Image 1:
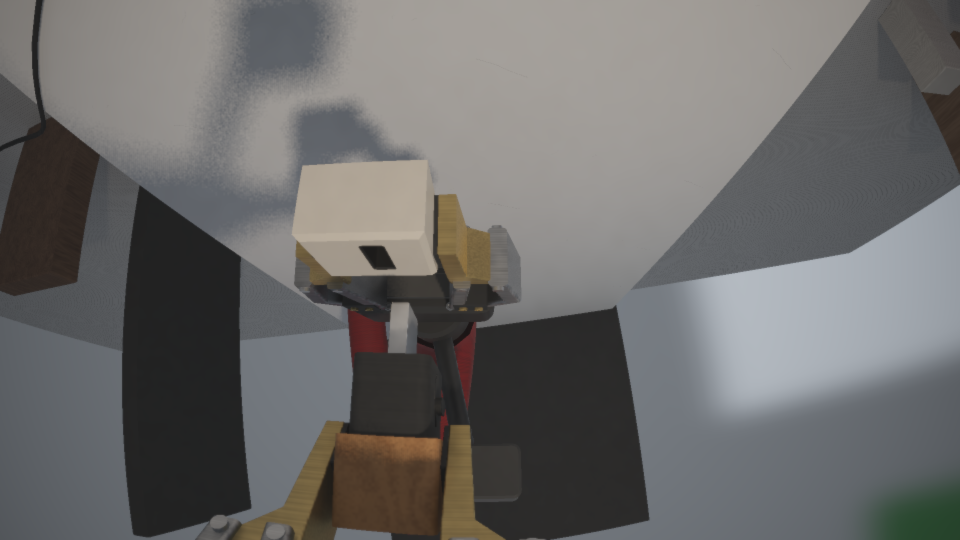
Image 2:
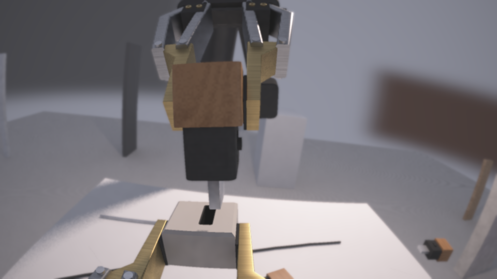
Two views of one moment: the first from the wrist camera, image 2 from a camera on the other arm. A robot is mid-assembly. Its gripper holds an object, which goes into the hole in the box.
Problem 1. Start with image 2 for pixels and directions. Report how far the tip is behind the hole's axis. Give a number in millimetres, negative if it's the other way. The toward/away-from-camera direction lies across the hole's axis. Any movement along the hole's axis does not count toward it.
-11.6
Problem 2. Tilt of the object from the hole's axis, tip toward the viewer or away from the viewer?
toward
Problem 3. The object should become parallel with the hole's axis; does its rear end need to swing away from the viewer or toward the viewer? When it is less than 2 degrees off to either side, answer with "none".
toward
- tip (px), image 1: (405, 312)
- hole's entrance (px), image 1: (378, 258)
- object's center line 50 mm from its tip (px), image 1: (397, 472)
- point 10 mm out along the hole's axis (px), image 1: (376, 289)
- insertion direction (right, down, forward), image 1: [-0.01, -0.95, 0.31]
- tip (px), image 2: (217, 201)
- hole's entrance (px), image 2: (208, 214)
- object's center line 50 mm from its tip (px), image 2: (213, 101)
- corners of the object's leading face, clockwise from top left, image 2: (214, 194), (224, 194), (220, 209), (209, 209)
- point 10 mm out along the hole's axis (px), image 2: (207, 199)
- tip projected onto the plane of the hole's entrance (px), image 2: (218, 224)
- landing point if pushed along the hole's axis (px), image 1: (407, 269)
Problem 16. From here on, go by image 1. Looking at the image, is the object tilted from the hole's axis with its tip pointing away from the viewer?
yes
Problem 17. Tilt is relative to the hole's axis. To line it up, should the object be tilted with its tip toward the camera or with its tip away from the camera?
Tilt it 4.2° with its tip toward the camera.
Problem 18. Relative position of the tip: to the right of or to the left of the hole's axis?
right
